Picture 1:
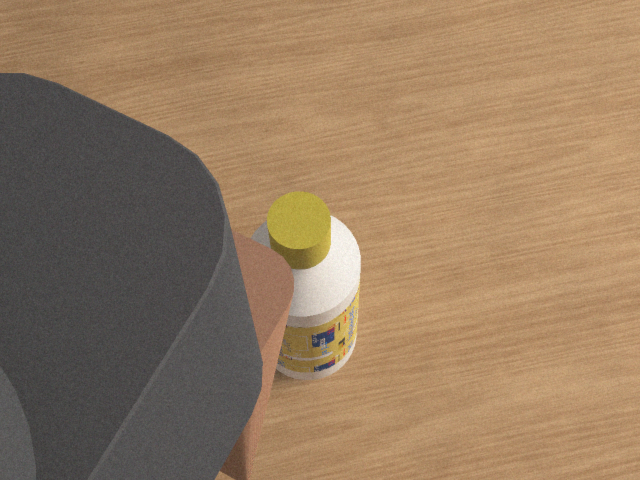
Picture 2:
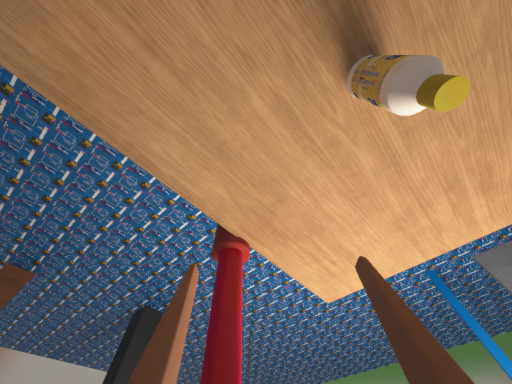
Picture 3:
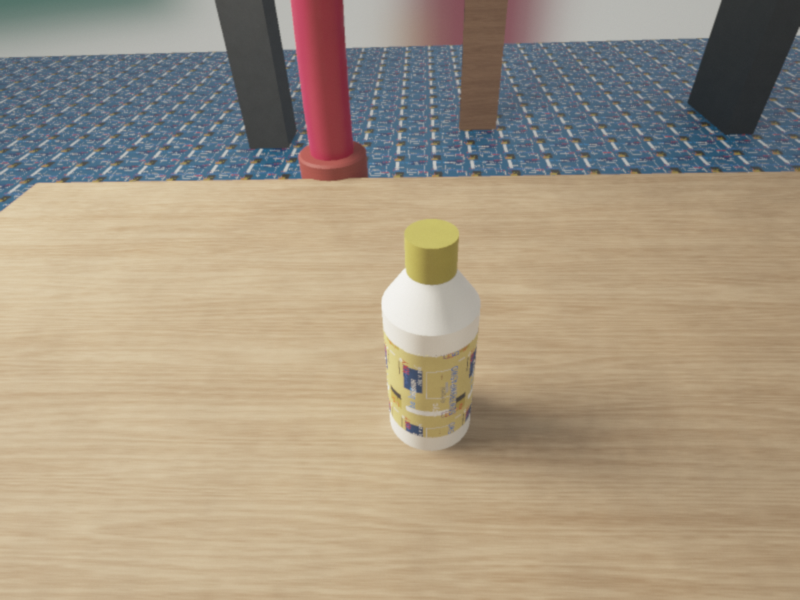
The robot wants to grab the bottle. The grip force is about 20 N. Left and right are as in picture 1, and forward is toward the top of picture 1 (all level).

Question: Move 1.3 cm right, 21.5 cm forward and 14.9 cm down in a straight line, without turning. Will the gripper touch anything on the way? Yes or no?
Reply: No
